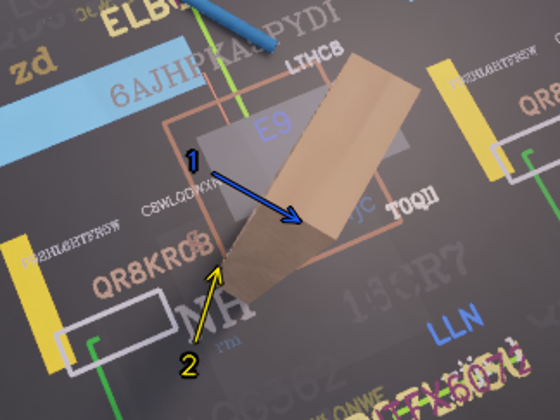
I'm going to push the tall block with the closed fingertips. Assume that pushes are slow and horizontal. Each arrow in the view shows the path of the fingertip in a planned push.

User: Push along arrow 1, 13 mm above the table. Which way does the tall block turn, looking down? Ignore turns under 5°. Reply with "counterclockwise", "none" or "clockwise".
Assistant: clockwise
